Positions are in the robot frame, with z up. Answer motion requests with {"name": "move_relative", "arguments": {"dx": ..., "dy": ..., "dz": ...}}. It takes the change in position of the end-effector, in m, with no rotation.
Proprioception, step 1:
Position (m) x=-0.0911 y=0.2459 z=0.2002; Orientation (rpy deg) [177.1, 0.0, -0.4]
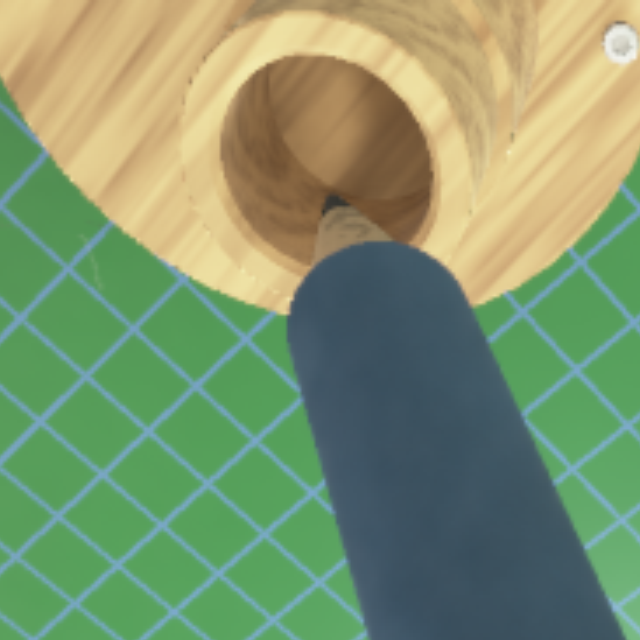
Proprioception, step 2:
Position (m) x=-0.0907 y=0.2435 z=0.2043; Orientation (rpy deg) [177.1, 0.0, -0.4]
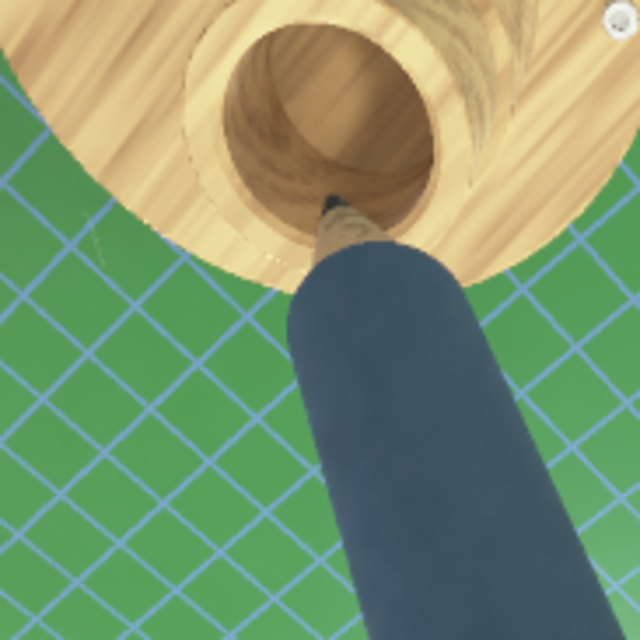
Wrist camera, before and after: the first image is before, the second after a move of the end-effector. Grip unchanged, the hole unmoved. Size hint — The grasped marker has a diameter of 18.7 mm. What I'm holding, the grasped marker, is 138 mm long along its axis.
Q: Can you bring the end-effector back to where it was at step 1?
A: {"name": "move_relative", "arguments": {"dx": -0.0004, "dy": 0.0024, "dz": -0.0041}}
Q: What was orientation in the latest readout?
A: [177.1, 0.0, -0.4]
